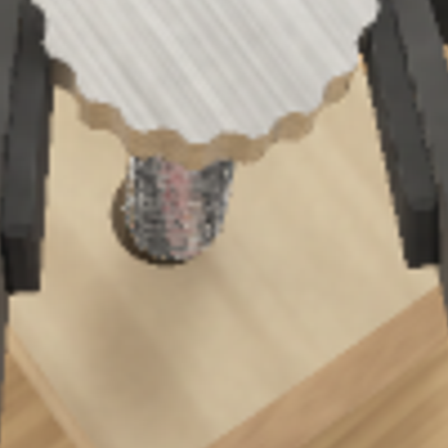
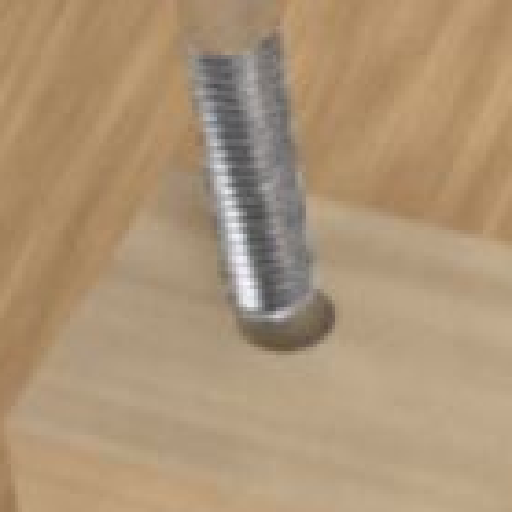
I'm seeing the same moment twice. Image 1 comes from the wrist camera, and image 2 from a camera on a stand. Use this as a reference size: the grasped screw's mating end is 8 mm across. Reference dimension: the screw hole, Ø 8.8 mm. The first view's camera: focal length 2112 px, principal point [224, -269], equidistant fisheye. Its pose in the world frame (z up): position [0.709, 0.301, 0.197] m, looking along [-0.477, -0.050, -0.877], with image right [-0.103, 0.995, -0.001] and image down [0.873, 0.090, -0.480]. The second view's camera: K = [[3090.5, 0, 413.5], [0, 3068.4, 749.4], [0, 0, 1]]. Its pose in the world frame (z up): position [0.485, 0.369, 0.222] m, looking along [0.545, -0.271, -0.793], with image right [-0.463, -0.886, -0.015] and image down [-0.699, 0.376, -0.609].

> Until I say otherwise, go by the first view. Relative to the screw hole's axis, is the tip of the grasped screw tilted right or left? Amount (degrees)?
3 degrees left
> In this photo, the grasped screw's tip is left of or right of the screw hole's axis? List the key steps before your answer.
Tip at [174, 213], screw hole at [165, 213]
Gap along the axis ≈ 2.9 mm
Pushed straight in, it lands at [175, 223]
Its miss has a component of 8.8 px right
Scale that way ≈ 12.45 px/mm
Offset = 8.8 / 12.45 = 0.7 mm
Answer: Right
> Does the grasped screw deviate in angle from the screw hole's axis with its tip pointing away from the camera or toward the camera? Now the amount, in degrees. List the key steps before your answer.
If it were straight, the grasped screw would be seen about 16° from end-on
It's seen about 14° from end-on
Its tail end leans 16 - 14 = 2° toward the camera, so its tip points away from the camera
Answer: 2 degrees away
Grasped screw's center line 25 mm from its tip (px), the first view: [185, 127]
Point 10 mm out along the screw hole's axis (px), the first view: [161, 178]
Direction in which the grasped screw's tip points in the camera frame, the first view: [-0.05, 0.45, 0.89]
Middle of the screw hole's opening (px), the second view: [285, 316]
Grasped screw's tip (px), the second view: [271, 290]
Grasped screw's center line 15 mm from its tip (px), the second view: [250, 160]
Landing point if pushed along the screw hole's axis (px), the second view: [273, 314]
